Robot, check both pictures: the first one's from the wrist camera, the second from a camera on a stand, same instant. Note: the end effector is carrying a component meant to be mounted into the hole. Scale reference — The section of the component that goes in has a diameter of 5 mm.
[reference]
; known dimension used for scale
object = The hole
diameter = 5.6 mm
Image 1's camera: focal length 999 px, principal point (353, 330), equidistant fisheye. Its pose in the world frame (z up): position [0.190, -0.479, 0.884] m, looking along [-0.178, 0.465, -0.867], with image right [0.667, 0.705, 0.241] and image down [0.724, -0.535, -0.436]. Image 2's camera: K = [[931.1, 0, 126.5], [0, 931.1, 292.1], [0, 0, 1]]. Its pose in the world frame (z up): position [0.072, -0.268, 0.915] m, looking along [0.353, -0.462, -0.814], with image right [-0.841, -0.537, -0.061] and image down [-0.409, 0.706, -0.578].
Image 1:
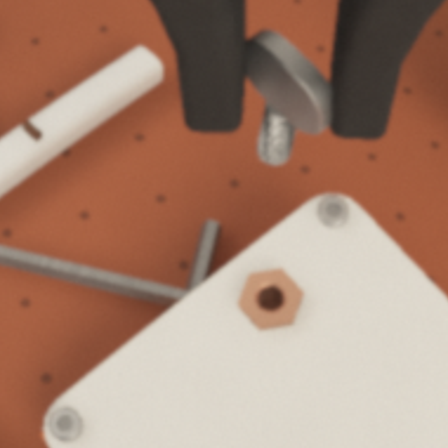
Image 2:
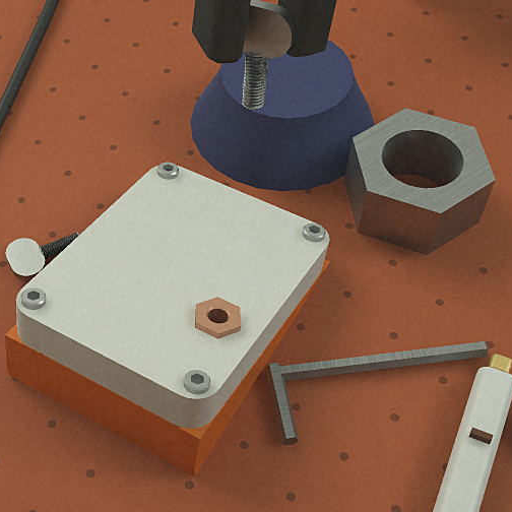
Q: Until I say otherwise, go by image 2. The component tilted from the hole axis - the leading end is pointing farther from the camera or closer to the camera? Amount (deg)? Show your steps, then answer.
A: Leading end at (252, 103)
20 mm back along its center line: (260, 21)
If it were straight, that would be at (267, 20)
The difference has a component of 1.7 px closer to the camera
At about 2.32 px/mm, that's 1.7 / 2.32 = 0.7 mm
Its back end leans asin(0.7 / 20) = 2° that way, so its leading end points farther from the camera
So: 2° farther
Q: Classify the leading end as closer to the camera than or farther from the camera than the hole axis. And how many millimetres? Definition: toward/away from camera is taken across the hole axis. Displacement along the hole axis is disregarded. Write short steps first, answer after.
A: Image 2: leading end at (252, 103), hole at (218, 314)
Image 1: leading end at (274, 150), hole at (270, 297)
Let g be the gap along the axis, d the offset away from image 2's camera, and s the offset to the right in image 2
s ≈ -0.6 mm
In image 2 it looks 47.4 mm out along the axis: 0.71 g + 0.7 d = 47.4
In image 1 it looks 21.1 mm out along the axis: 0.34 g - 0.84 d + 0.42 s = 21.1
Solving: g = 65.6 mm, d = 1.1 mm
So: 1.1 mm farther
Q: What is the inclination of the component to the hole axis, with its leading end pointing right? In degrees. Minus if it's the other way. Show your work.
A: Leading end at (252, 103)
20 mm back along its center line: (260, 21)
If it were straight, that would be at (267, 20)
The difference has a component of 6.8 px left
At about 4.87 px/mm, that's 6.8 / 4.87 = 1.4 mm
Its back end leans asin(1.4 / 20) = 4° that way, so its leading end points right
So: 4
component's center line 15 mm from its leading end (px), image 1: (284, 96)
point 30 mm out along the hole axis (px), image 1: (272, 239)
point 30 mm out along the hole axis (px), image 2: (233, 229)
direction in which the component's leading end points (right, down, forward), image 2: [0.02, 0.70, 0.71]
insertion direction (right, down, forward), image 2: [-0.05, 0.72, 0.70]
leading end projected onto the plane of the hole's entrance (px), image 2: (216, 310)
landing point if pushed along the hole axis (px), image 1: (270, 304)
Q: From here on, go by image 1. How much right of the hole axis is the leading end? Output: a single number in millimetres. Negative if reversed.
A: -0.1
